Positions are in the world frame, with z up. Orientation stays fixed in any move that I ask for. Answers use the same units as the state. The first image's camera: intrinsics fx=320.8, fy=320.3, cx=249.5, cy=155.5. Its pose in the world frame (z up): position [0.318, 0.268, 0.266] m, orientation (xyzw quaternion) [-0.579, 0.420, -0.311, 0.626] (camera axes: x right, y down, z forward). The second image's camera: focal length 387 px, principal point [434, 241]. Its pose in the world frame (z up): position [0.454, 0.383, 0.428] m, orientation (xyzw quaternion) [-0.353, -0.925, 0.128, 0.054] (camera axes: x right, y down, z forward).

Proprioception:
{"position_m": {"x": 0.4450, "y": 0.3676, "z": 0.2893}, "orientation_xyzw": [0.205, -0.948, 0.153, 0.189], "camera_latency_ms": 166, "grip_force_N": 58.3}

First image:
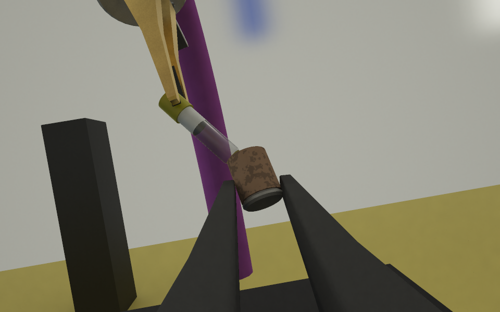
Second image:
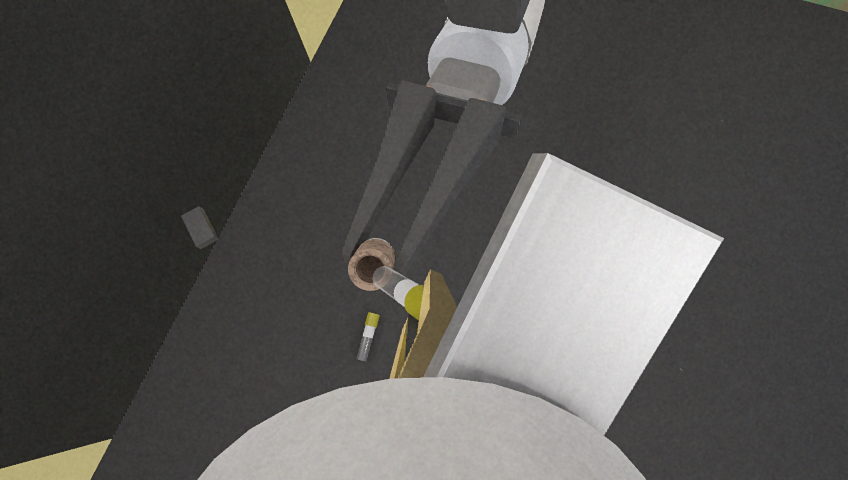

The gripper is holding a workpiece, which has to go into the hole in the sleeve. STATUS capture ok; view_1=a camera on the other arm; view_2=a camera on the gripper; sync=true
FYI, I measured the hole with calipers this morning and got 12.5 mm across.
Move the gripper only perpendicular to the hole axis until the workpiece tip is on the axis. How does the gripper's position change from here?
{"x": 0.0029, "y": -0.0050, "z": 0.0011}

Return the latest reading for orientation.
[0.205, -0.948, 0.153, 0.189]
